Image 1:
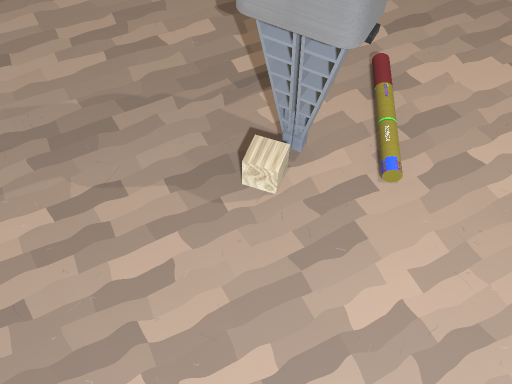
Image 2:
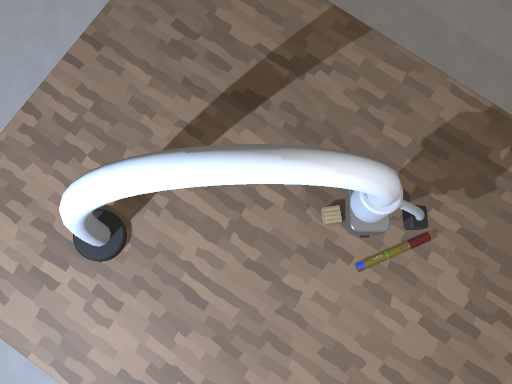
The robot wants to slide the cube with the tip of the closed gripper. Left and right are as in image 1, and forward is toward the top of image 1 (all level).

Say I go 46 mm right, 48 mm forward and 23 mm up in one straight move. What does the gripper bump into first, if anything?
Nothing
